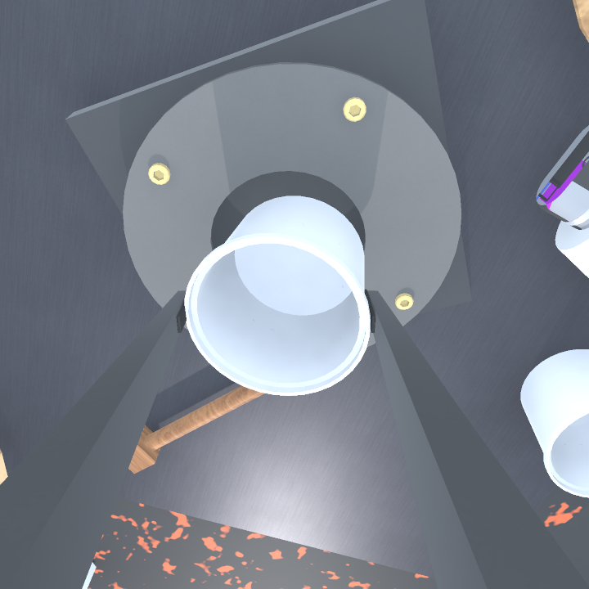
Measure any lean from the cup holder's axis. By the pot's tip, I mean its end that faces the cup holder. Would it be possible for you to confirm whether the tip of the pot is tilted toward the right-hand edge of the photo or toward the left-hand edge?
It is tilted toward the right-hand edge.
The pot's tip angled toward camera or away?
away
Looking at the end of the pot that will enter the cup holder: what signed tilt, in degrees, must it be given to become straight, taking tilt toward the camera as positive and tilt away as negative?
5.9°
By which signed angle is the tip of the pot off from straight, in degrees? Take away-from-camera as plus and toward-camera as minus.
+5.9°
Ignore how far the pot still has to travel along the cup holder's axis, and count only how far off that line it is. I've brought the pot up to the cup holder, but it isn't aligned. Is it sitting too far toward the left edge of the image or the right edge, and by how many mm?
The right edge, 2.8 mm
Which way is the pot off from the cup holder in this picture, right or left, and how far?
Right, 2.8 mm
